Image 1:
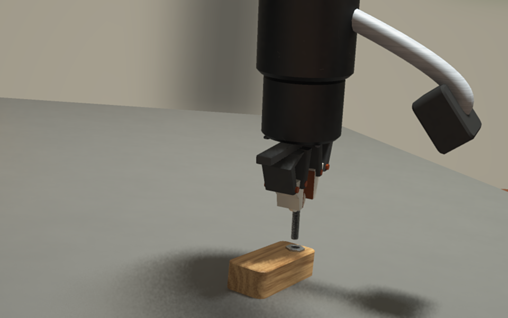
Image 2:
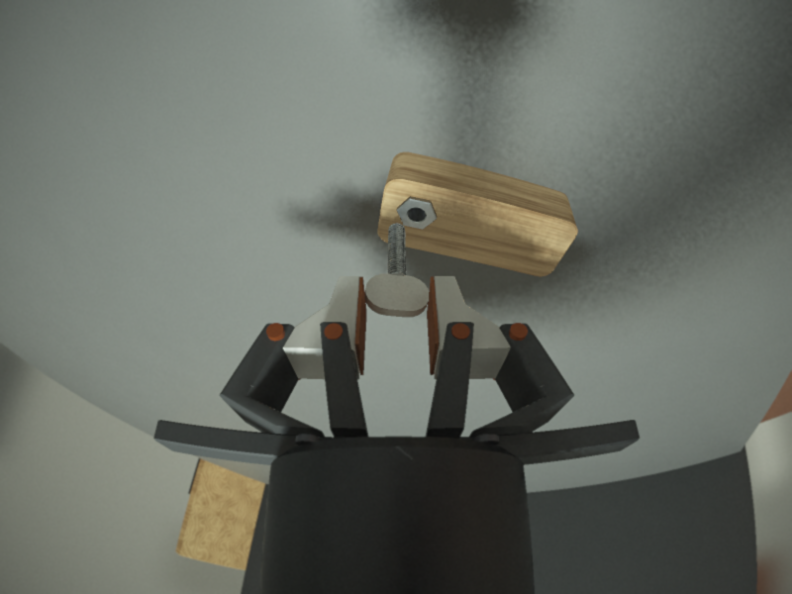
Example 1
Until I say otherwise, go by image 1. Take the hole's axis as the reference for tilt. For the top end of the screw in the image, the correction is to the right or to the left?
right
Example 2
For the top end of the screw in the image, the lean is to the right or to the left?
left
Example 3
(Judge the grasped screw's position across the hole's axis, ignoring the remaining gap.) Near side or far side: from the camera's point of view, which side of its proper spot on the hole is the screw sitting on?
Far side
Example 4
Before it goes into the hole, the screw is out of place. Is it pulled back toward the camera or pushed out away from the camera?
Pushed out
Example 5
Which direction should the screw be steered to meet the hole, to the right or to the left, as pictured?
It should be steered to the right.
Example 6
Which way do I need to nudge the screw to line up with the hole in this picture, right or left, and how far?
Right, 1 mm
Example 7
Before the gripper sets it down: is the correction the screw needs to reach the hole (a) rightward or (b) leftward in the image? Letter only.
a
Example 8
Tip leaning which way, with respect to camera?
Away from the camera.
